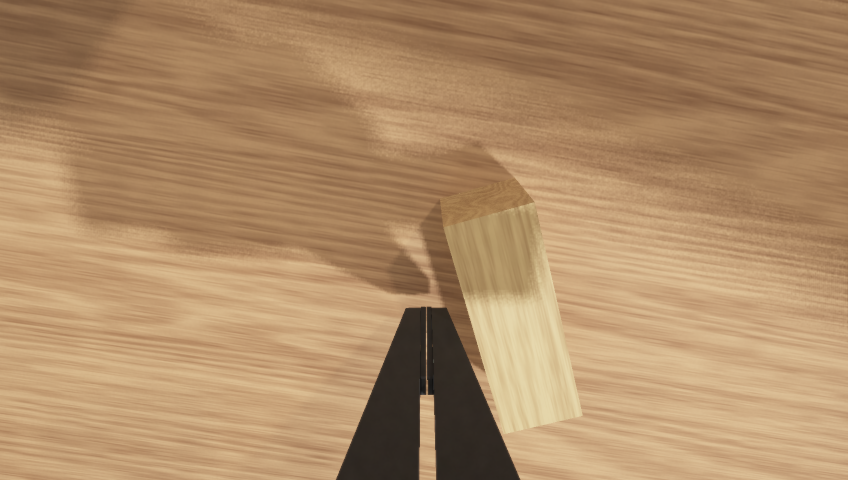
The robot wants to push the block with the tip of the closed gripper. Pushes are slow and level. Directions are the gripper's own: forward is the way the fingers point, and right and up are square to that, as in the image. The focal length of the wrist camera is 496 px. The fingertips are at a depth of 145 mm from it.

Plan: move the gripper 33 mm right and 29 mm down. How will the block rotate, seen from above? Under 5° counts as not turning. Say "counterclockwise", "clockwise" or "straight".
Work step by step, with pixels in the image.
The push goes from (426, 313) to (531, 396).
In the image, it goes mostly right.
The center of mass is at (509, 304). Projected to the push's height, it's at (507, 298).
The push's line passes below the center of mass.
Pushing right, below the center of mass, turns it counterclockwise.
Answer: counterclockwise

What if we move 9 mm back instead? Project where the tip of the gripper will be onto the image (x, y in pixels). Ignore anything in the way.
(426, 328)

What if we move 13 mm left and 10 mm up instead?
(380, 282)
